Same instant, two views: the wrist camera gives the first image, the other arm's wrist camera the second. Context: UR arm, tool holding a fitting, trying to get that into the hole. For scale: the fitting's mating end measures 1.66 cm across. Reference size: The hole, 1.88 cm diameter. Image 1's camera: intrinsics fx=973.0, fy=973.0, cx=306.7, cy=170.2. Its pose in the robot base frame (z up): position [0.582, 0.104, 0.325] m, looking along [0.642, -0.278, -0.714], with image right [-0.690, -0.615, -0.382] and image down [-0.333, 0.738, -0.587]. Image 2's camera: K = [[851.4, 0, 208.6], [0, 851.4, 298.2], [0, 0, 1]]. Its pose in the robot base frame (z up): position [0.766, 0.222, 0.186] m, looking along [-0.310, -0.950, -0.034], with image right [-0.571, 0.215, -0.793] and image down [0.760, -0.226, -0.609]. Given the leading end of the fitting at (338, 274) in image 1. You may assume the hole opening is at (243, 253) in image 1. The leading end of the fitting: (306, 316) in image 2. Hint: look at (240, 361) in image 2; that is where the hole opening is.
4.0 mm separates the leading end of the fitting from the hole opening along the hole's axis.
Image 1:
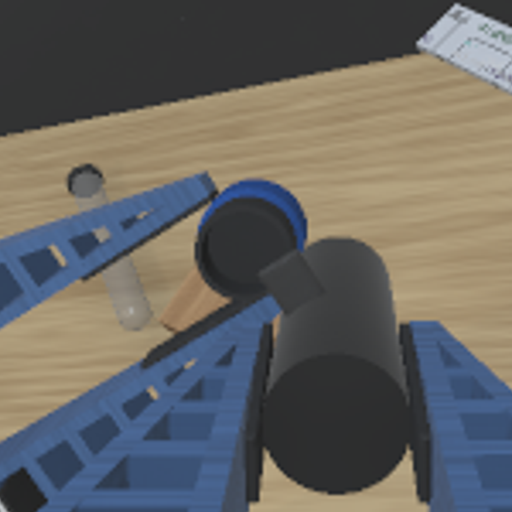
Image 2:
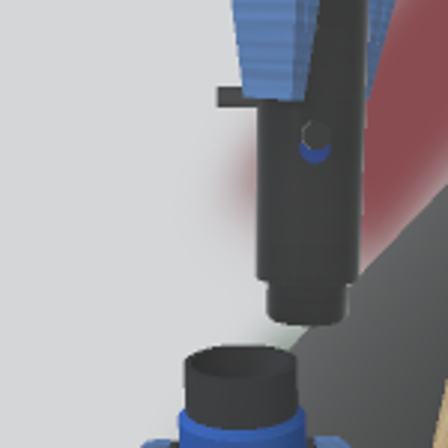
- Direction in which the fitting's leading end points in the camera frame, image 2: [0.01, 0.97, 0.23]
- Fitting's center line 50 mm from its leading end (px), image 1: (337, 363)
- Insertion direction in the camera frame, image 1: [0.07, -0.18, 0.98]
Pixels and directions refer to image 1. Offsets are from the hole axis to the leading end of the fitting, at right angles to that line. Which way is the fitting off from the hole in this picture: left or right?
right
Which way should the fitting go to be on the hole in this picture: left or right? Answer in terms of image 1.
left
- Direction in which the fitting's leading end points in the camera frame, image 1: [0.04, -0.19, 0.98]
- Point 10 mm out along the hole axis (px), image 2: (239, 310)
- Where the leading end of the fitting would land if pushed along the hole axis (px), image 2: (306, 335)
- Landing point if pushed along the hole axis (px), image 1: (339, 269)
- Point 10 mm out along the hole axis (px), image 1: (237, 266)
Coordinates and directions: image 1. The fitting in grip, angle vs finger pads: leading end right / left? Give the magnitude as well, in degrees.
Right, 1°
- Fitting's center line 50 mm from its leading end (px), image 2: (311, 66)
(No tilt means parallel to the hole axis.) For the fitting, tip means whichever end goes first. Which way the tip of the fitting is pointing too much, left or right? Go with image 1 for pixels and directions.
It points too much to the left.
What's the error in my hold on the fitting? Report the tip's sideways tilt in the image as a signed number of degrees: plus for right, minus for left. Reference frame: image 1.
-2°
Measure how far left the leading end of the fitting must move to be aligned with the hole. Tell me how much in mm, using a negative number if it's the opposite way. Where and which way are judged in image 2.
13.2
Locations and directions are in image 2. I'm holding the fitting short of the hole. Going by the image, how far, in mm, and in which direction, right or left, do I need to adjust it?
13.2 mm, left
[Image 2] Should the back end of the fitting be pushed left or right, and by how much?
Left, 2°
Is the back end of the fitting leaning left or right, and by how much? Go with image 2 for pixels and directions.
Right, 2°
